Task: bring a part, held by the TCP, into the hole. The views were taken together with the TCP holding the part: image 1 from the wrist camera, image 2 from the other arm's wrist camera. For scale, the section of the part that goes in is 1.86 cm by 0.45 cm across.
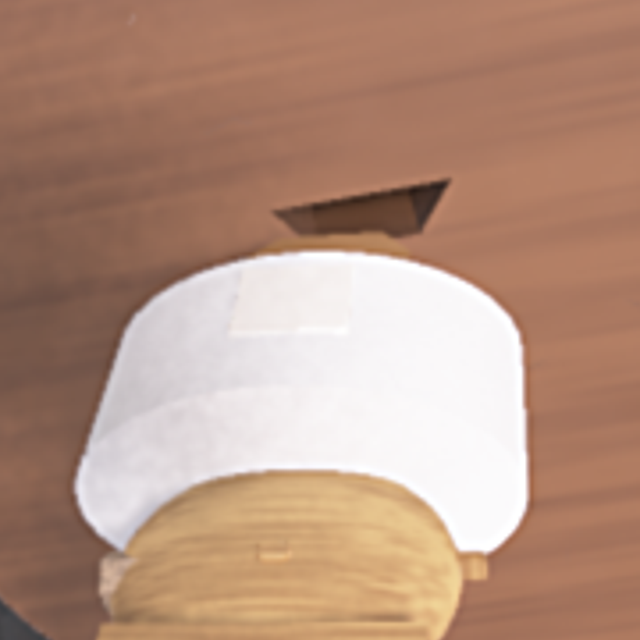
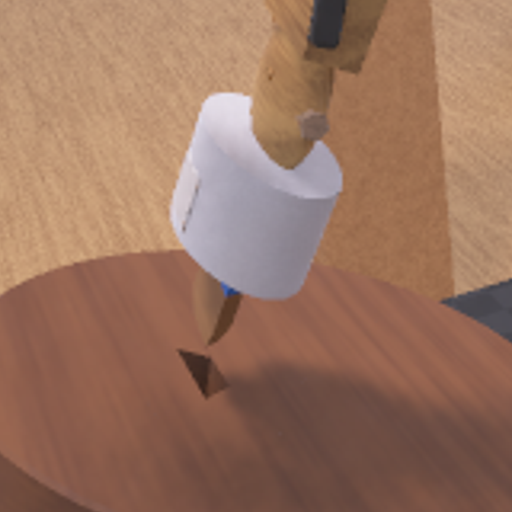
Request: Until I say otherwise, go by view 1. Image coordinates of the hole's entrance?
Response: [364, 219]
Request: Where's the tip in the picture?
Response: [332, 246]
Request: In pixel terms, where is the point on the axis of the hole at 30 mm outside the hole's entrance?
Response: [385, 329]
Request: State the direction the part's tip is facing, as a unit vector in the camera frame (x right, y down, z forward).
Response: [0.14, -0.63, 0.76]
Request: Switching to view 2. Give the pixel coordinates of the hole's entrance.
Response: [205, 372]
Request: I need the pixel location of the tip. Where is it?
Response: [206, 330]
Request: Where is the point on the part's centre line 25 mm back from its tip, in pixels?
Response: [242, 226]
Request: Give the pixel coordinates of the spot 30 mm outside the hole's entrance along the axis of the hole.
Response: [223, 242]
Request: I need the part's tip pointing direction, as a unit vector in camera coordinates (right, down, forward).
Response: [-0.40, 0.79, 0.47]
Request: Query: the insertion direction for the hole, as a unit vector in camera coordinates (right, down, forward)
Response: [-0.22, 0.87, 0.43]
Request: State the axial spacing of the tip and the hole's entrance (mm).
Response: 12
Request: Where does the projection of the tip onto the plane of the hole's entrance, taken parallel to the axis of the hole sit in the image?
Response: [199, 382]
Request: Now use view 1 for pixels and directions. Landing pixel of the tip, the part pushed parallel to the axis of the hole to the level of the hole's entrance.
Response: [327, 206]
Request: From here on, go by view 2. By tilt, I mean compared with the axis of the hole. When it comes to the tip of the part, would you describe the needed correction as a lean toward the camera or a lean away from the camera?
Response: Toward
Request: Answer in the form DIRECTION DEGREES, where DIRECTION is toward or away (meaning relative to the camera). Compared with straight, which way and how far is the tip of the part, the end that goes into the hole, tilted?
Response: away 5.9
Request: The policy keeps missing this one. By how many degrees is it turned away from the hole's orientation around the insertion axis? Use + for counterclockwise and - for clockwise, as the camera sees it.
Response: -3.2°
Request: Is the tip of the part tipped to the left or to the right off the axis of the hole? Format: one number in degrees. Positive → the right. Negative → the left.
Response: -9.6
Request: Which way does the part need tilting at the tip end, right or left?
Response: Right
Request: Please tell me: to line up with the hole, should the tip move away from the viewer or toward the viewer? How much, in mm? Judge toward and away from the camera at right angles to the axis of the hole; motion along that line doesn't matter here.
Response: 5 mm away
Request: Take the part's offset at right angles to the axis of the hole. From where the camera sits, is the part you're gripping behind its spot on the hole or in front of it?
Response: In front
